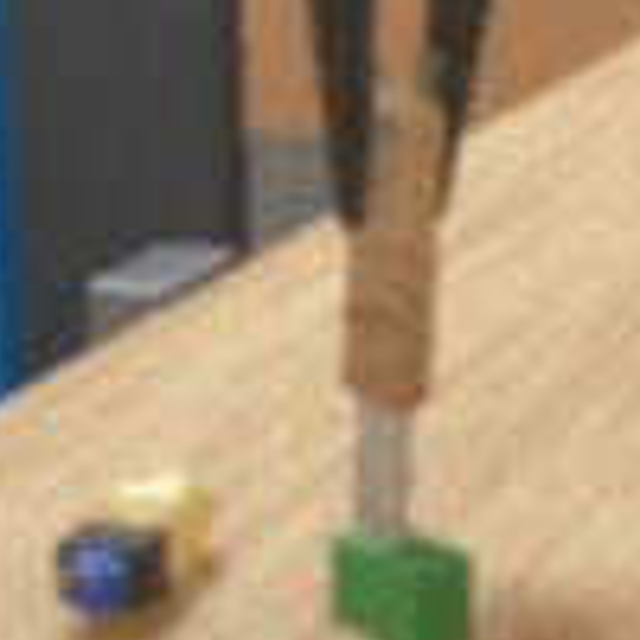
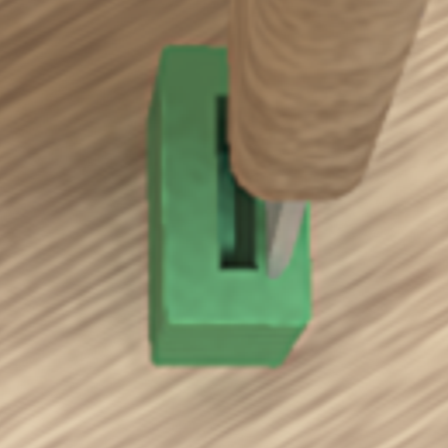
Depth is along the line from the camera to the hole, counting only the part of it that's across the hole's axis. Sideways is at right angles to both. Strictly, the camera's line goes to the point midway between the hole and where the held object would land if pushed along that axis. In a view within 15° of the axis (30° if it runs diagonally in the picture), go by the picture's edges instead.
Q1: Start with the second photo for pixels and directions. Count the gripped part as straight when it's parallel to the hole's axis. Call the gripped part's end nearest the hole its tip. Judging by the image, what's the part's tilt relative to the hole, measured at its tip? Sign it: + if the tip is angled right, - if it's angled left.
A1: 4°

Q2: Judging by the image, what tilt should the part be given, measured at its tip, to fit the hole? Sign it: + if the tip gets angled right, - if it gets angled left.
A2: -4°

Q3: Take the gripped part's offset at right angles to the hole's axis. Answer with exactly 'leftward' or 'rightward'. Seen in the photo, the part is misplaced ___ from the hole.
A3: rightward

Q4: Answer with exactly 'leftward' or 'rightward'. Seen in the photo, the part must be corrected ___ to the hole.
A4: leftward

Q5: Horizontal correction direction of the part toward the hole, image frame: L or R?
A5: L

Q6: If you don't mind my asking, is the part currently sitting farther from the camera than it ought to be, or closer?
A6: closer

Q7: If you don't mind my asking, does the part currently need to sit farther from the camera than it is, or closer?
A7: farther

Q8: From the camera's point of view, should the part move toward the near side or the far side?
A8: Toward the far side.
